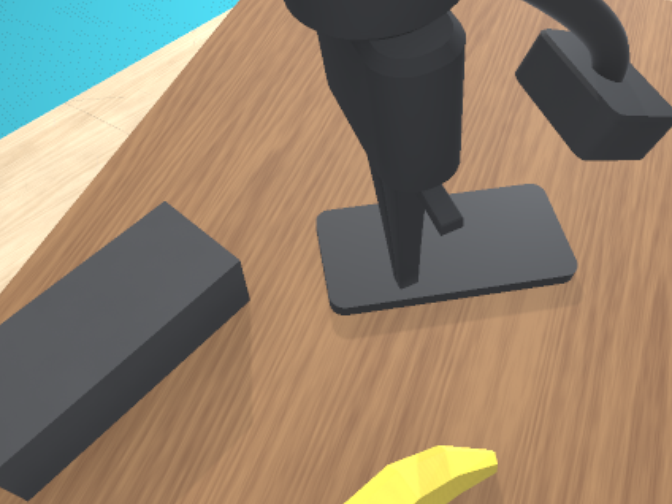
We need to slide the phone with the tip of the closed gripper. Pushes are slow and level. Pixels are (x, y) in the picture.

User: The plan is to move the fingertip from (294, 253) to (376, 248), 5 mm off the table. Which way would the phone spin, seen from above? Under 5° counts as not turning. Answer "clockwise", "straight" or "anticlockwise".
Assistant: straight
